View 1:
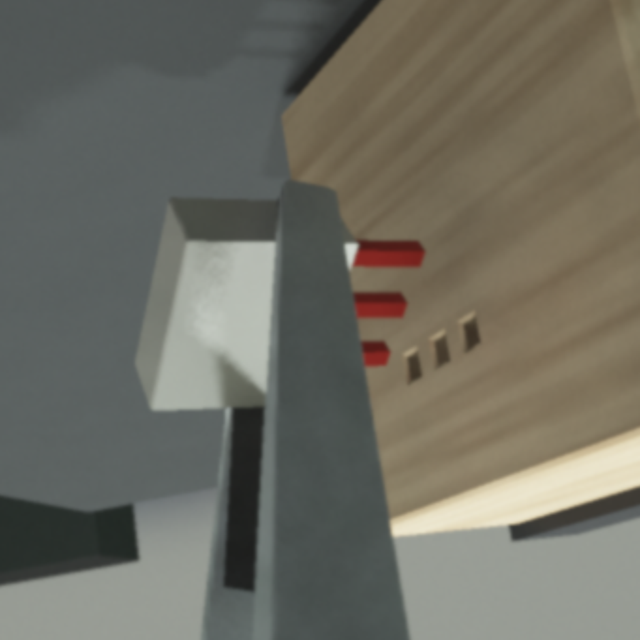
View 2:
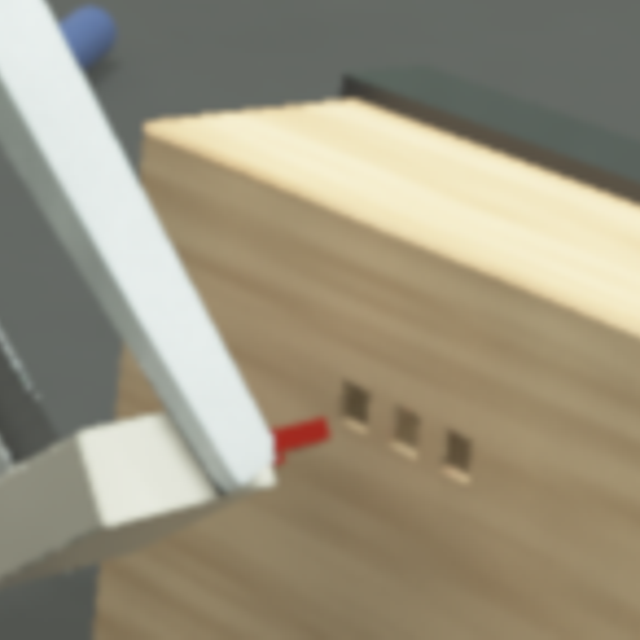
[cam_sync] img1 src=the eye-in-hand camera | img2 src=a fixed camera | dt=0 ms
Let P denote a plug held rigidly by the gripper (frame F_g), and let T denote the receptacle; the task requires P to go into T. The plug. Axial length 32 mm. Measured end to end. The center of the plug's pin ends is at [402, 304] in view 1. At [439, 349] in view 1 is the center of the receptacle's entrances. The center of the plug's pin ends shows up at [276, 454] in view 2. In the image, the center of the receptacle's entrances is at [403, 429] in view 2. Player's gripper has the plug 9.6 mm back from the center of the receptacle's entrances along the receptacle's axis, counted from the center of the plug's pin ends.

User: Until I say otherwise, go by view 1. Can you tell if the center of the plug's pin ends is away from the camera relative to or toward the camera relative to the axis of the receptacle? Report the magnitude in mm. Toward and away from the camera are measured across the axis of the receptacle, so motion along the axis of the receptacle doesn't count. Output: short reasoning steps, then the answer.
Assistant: View 1: leading end at [402, 304], receptacle at [439, 349]
View 2: leading end at [276, 454], receptacle at [403, 429]
Let g be the gap along the axis, d the offset away from view 1's camera, and s the offset downward in view 1
s ≈ -6.1 mm
In view 1 it looks 4.5 mm out along the axis: 0.86 g + 0.51 d + 0.01 s = 4.5
In view 2 it looks 13.4 mm out along the axis: 0.76 g - 0.49 d - 0.43 s = 13.4
Solving: g = 9.6 mm, d = -7.2 mm
Answer: Toward, 7.2 mm
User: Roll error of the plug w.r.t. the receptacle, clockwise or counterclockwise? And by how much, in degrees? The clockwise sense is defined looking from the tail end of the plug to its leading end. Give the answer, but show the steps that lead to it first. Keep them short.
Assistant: Across its leading end, its midline runs from [383, 360] to [422, 246]
Matched to the receptacle, that would run from [372, 326] to [434, 281]
So it's rolled about 35° counterclockwise
Answer: Counterclockwise, 35°
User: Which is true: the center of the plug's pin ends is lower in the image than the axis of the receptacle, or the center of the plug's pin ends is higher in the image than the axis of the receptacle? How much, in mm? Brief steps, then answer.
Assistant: Leading end at [402, 304], receptacle at [439, 349]
Gap along the axis ≈ 9.6 mm
Pushed straight in, it lands at [465, 303]
Its miss has a component of 45.6 px up in the image
Scale that way ≈ 7.49 px/mm
Offset = 45.6 / 7.49 = 6.1 mm
Answer: Higher, 6.1 mm
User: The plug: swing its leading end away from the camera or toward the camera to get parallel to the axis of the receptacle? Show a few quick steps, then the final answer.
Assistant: Leading end at [402, 304]
30 mm back along its center line: [178, 306]
If it were straight, that would be at [180, 310]
The difference has a component of 2.8 px away from the camera
At about 2.8 px/mm, that's 2.8 / 2.8 = 1.0 mm
Its tail end leans asin(1.0 / 30) = 2° that way, so its leading end points toward the camera
Answer: Away
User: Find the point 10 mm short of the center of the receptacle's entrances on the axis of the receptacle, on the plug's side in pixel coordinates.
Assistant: [374, 352]
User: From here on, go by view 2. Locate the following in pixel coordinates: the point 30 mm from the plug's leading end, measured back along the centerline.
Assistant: [41, 511]
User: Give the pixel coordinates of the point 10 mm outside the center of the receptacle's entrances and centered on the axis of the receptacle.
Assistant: [330, 444]
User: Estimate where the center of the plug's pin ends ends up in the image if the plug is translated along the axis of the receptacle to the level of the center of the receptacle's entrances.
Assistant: [346, 440]
